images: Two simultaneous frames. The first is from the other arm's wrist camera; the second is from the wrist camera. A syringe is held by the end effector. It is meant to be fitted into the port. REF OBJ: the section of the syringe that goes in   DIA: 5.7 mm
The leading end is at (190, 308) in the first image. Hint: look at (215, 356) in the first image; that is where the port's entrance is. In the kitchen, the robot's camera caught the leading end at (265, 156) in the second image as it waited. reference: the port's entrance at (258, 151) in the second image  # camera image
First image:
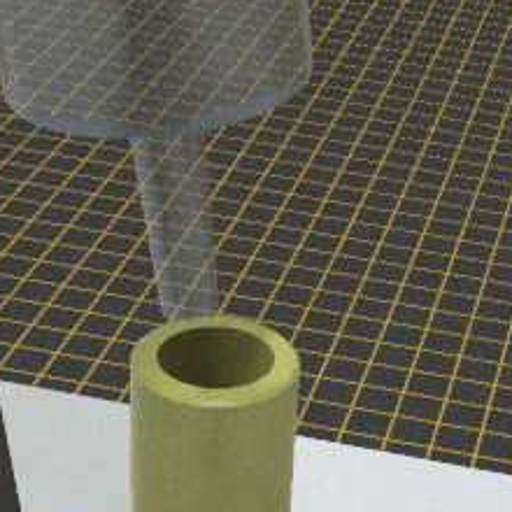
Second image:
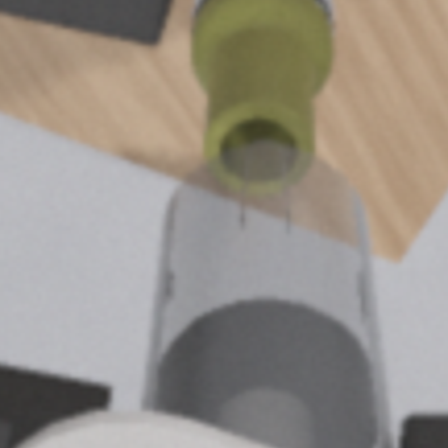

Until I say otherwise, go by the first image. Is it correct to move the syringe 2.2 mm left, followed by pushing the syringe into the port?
Not yet. That move goes the wrong way. Tilt the syringe's back end 7° right, pivoting on its leading end. Move the syringe 2.2 mm right. Then guide it straight in.
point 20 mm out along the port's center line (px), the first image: (222, 130)
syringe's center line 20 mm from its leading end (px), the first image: (159, 73)
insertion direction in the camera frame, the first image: [-0.09, 0.83, 0.55]
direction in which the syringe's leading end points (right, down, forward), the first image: [0.04, 0.83, 0.56]
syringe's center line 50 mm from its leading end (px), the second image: (265, 400)
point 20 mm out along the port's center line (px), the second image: (255, 250)
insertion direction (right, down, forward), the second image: [0.02, -0.72, 0.70]
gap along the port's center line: 4.1 mm
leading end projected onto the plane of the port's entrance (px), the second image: (265, 137)
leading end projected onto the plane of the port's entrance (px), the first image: (189, 351)
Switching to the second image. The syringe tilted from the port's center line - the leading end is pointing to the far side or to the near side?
far side
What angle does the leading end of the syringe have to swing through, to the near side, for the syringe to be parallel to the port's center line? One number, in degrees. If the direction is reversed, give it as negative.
7
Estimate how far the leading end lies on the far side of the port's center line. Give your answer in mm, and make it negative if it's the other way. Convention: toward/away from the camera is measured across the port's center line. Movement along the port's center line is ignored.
-2.1
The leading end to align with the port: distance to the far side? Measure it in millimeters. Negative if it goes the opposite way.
2.1
